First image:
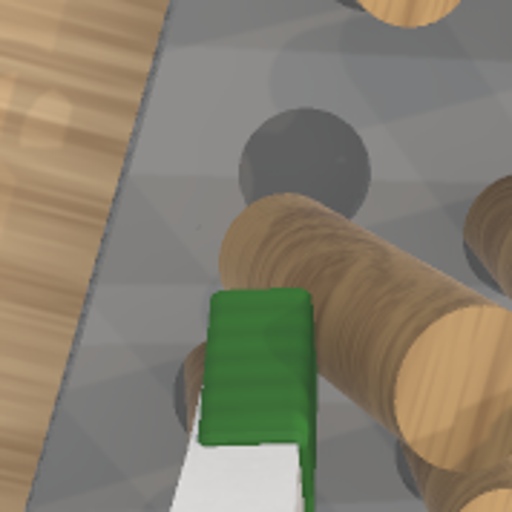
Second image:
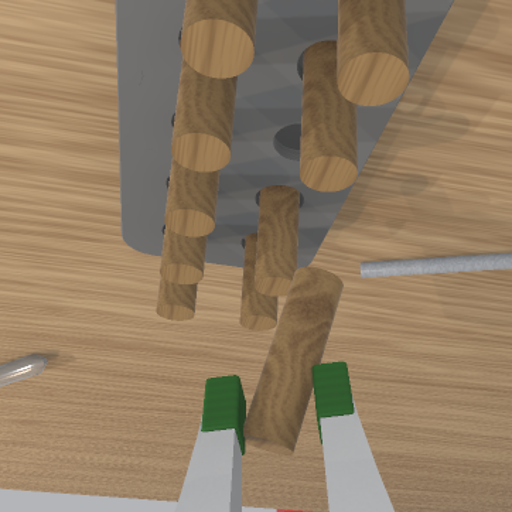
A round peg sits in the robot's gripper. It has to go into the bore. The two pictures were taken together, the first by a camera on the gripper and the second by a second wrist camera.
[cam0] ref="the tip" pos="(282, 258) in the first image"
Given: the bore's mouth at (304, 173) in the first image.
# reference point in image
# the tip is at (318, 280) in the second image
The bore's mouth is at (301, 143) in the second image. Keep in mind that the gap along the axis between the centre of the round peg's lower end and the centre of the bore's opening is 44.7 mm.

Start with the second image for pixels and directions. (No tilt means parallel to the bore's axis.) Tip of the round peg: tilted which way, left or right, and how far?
15° to the right
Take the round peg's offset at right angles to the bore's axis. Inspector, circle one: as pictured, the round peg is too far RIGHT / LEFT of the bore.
Right
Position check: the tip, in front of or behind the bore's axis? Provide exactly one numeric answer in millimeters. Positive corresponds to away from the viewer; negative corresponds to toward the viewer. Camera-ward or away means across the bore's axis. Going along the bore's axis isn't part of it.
-0.5
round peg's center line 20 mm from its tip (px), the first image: (355, 308)
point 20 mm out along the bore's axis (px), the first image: (319, 206)
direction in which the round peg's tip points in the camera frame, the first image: [-0.38, -0.19, 0.91]
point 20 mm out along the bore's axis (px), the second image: (299, 201)
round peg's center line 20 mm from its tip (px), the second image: (297, 348)
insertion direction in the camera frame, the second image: [0.05, -0.92, 0.38]
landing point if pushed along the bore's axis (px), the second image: (321, 142)
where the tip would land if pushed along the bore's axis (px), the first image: (257, 176)
